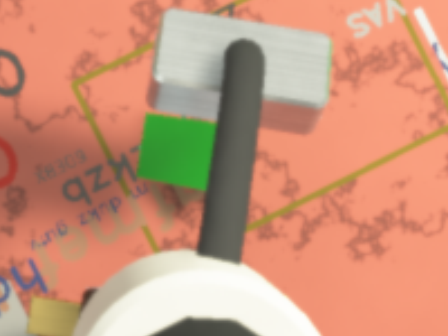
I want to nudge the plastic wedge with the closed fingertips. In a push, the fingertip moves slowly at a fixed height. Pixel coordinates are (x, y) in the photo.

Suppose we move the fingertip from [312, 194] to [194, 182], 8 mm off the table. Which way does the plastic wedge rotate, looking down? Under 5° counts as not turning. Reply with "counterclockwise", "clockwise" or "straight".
clockwise
